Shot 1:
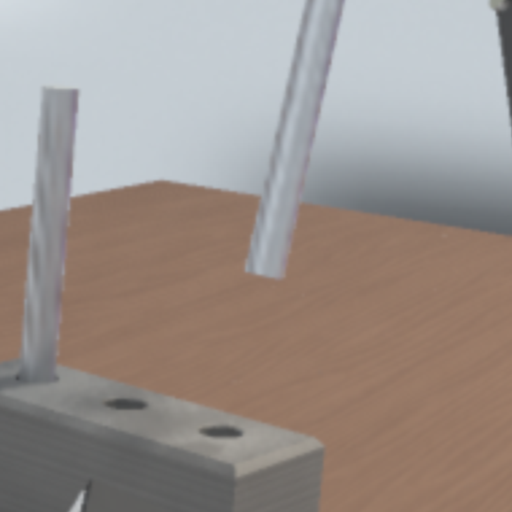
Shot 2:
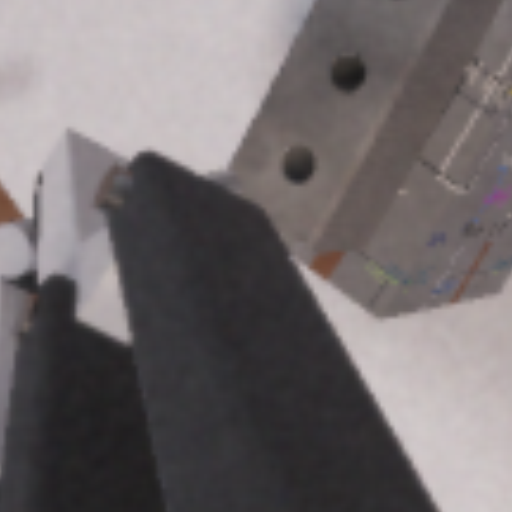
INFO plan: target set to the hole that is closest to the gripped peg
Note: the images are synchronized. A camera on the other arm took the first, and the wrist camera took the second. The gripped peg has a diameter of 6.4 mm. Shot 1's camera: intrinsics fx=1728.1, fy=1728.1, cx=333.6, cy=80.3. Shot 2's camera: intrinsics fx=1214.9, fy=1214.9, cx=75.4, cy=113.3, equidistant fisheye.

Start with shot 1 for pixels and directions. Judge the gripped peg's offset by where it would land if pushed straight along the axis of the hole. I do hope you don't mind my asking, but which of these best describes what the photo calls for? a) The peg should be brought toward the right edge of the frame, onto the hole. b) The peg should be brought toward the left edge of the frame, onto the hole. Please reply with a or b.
b
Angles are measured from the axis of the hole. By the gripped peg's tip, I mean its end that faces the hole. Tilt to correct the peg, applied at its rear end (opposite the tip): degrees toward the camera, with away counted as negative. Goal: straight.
10°
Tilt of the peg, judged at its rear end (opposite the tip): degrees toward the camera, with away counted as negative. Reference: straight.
-10°
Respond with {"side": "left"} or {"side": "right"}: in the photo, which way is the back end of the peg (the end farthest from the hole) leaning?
{"side": "right"}
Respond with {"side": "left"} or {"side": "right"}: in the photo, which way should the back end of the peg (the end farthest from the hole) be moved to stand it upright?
{"side": "left"}
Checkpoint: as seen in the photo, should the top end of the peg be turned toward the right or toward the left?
left
